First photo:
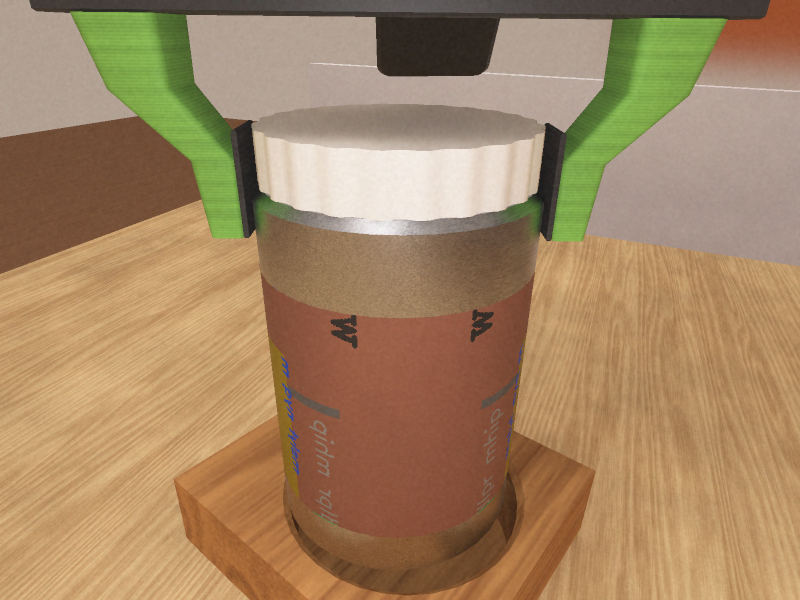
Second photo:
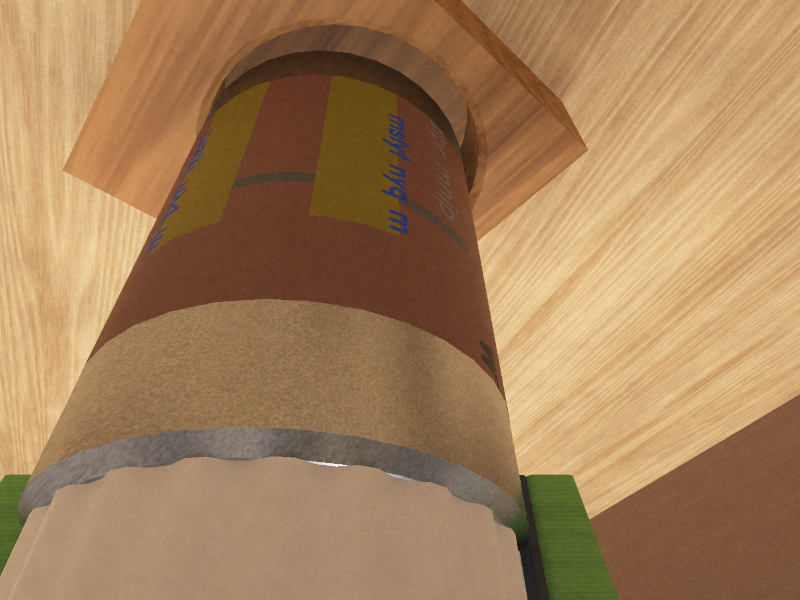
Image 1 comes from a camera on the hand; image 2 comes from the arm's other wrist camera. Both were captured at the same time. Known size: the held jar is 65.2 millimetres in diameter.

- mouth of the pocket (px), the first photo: (404, 482)
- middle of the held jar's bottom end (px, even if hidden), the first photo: (395, 477)
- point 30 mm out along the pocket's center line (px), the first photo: (407, 404)
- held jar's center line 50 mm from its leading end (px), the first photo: (397, 337)
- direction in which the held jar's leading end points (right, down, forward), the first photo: [-0.01, 0.89, 0.46]
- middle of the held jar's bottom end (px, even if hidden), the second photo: (334, 179)
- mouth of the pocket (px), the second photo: (344, 171)
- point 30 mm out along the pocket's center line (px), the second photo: (339, 246)
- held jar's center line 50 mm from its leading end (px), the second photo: (315, 328)
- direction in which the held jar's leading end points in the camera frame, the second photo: [-0.02, -0.72, 0.69]
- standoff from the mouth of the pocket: 2.7 mm
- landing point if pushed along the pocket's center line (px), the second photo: (334, 173)
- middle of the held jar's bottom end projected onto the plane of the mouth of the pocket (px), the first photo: (395, 484)
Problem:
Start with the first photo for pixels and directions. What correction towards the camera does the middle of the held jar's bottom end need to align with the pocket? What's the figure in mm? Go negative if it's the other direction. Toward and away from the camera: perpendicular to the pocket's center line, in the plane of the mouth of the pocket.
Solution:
-0.8
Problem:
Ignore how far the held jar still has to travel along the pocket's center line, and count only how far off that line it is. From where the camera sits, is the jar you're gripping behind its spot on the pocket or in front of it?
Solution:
In front
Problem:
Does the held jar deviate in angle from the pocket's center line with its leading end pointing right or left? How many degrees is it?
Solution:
right, 1°
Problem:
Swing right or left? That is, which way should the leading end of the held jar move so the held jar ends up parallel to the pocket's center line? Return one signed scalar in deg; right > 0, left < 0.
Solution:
-1
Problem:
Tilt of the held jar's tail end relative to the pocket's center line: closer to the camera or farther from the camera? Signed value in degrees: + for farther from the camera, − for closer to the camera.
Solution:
0
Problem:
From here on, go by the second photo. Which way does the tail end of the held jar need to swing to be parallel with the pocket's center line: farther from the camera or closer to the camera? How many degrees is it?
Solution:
0°
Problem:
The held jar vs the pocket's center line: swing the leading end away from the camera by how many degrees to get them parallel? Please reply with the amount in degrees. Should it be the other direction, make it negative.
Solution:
0
